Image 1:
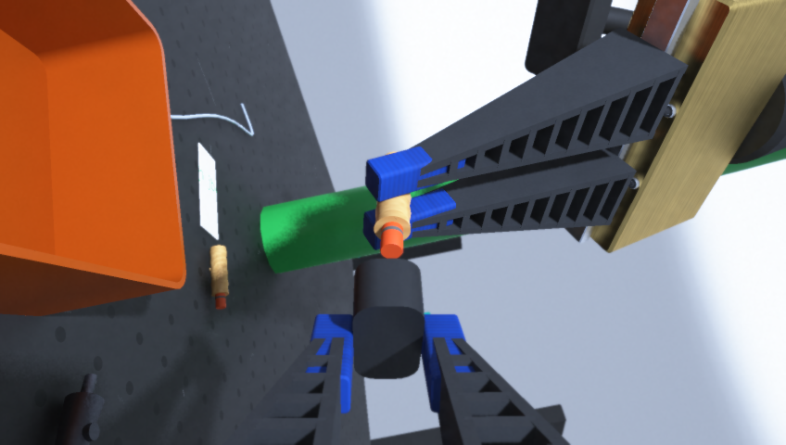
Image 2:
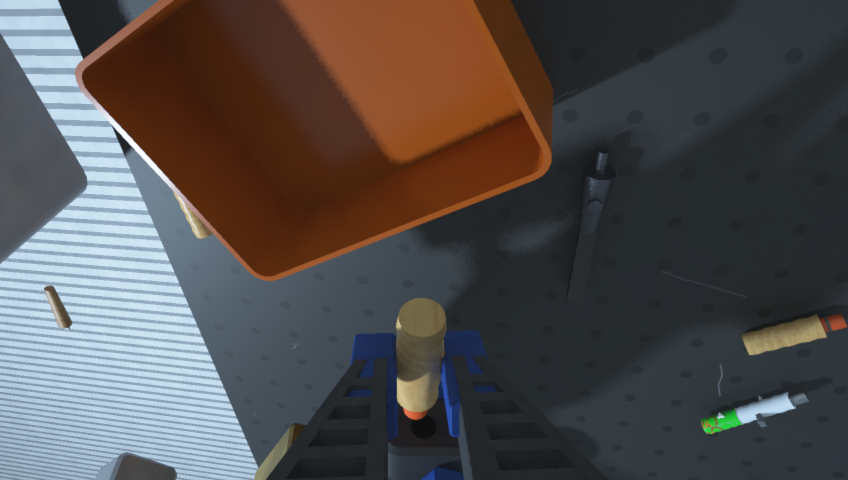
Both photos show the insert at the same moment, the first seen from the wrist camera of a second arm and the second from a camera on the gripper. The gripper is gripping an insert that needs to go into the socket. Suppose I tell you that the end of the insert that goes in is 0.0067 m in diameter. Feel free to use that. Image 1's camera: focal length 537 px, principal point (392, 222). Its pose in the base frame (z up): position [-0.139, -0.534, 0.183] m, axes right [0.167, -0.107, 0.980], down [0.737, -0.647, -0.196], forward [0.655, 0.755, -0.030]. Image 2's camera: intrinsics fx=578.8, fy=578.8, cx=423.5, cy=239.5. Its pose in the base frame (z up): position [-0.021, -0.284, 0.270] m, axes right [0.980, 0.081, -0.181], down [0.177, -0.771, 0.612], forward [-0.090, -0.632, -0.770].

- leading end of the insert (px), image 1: (391, 251)
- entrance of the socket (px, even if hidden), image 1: (390, 285)
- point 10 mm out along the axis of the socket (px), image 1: (389, 259)
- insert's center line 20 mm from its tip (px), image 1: (393, 206)
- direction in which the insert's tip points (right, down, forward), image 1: [-0.03, 0.68, -0.74]
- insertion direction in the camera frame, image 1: [0.03, 0.69, -0.73]
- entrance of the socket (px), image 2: (423, 426)
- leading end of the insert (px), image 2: (415, 408)
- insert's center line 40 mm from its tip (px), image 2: (421, 324)
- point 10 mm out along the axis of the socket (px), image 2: (424, 408)
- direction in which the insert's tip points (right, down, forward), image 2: [-0.04, 0.68, 0.73]
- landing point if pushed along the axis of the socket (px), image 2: (415, 427)
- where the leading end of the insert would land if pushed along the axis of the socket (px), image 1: (392, 279)

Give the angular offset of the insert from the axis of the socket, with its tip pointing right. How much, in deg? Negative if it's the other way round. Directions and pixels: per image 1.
-3

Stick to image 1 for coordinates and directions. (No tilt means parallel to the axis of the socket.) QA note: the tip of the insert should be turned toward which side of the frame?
Right

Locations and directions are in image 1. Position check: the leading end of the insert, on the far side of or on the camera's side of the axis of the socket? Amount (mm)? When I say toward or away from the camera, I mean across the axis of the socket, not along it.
camera's side, 2.5 mm

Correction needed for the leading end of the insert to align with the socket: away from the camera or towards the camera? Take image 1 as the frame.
away

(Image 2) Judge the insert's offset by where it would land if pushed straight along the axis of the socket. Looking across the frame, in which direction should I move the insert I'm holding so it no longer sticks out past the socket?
To the right.

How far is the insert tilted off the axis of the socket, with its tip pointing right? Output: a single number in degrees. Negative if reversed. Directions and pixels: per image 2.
-1
